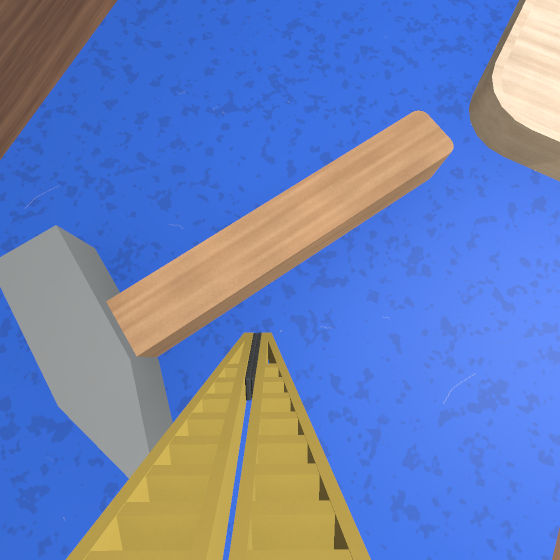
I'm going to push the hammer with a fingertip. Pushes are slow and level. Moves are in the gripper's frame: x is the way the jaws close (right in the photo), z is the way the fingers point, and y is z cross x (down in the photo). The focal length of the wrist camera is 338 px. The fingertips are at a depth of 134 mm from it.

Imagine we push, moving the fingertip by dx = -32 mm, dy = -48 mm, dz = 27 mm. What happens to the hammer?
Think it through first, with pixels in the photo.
The push goes from (258, 341) to (185, 214).
In the photo, it goes mostly up.
The center of mass is at (112, 331).
The push's line passes right of the center of mass.
Pushing up, right of the center of mass, turns it counterclockwise.
Answer: It slides, and turns counterclockwise by about 40° (seen from above).

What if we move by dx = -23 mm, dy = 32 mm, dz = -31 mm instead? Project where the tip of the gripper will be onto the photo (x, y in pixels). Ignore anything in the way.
(184, 471)
